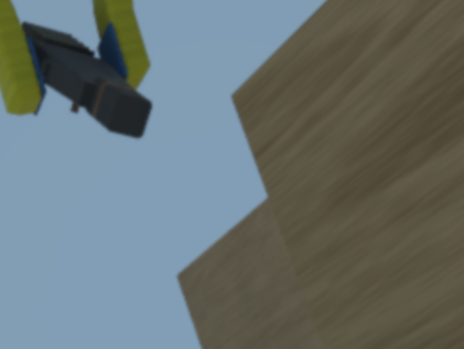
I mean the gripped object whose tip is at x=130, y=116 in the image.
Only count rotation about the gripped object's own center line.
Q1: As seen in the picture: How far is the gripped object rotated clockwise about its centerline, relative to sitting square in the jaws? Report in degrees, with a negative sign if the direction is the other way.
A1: +25.6
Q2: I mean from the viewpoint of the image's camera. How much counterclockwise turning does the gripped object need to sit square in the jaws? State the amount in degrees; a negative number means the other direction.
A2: +25.6
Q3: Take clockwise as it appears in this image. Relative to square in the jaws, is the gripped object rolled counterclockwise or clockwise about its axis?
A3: Clockwise
